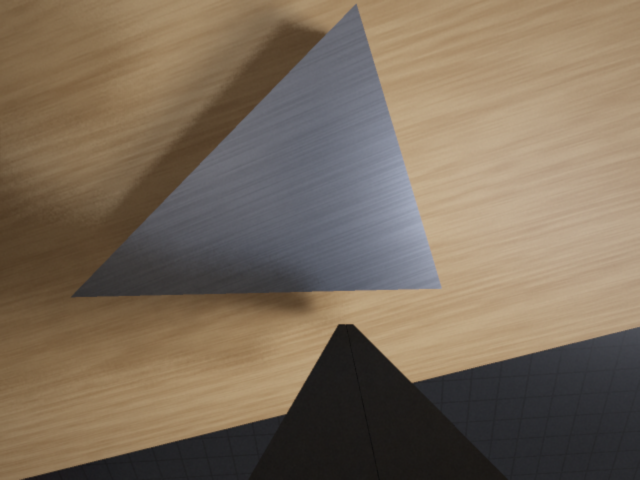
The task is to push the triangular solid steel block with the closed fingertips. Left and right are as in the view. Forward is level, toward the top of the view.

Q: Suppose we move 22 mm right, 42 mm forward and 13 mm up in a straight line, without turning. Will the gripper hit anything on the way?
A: Yes.
